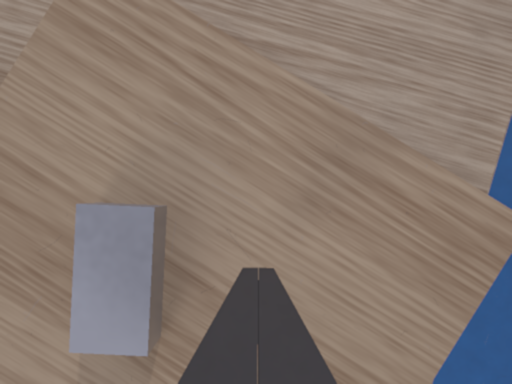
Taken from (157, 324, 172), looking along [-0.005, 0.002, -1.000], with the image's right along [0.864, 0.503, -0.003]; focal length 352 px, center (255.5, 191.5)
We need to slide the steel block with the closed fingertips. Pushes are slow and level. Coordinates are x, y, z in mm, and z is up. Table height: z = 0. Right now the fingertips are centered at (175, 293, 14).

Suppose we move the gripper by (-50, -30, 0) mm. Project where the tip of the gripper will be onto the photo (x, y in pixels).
(128, 276)

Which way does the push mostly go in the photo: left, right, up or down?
left

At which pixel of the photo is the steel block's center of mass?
(121, 274)

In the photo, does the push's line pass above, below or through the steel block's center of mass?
Through it

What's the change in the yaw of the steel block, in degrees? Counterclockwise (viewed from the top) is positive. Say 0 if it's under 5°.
0
